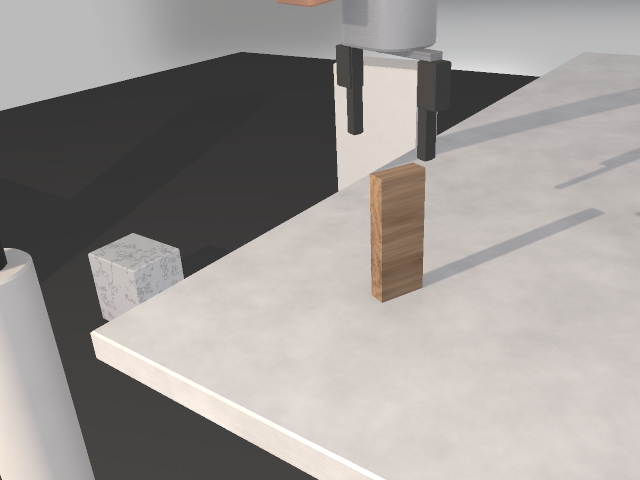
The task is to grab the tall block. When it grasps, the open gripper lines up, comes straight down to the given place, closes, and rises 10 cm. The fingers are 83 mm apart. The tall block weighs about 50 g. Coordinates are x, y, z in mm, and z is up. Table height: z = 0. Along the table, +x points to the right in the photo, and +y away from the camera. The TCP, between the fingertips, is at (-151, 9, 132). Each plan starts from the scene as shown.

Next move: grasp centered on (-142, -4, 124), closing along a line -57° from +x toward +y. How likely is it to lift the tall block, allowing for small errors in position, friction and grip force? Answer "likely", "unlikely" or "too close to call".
unlikely

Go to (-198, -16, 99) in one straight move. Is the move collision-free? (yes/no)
yes

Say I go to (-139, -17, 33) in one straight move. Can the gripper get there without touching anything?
No.

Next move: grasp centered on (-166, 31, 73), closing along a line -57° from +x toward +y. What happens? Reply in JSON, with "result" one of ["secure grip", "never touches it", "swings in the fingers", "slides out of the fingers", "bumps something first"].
{"result": "bumps something first"}

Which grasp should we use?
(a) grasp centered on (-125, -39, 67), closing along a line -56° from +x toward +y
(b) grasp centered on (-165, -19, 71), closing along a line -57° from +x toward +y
(b)

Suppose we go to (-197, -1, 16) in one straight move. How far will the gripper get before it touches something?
About 101 mm

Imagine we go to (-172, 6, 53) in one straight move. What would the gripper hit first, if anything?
Nothing

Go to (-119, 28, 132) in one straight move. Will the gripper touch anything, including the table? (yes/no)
no
